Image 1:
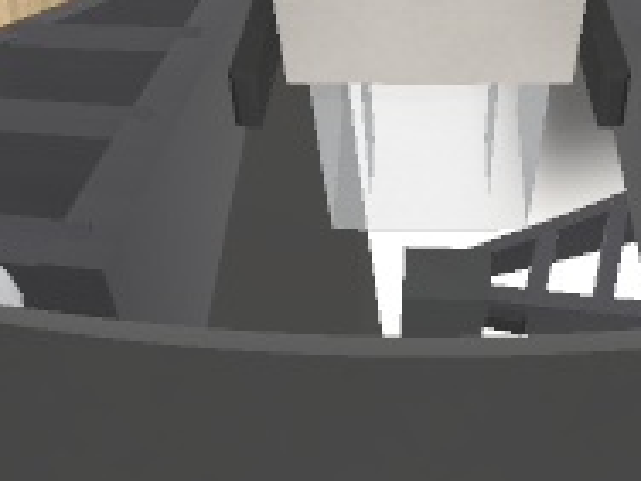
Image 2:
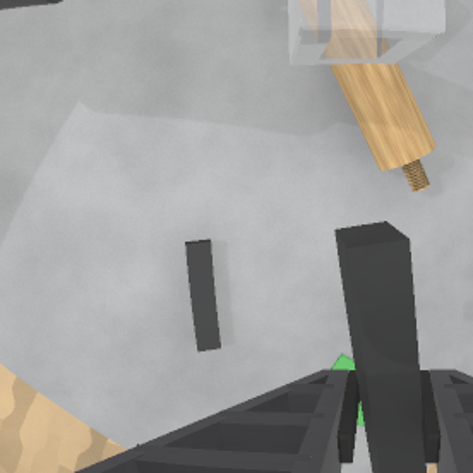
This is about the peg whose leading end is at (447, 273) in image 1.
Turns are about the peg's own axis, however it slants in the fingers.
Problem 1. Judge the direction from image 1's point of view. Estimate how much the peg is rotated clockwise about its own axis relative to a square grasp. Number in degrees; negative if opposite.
-15

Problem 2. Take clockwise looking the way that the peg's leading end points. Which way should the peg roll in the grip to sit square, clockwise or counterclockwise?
counterclockwise

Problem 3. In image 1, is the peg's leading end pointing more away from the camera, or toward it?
toward
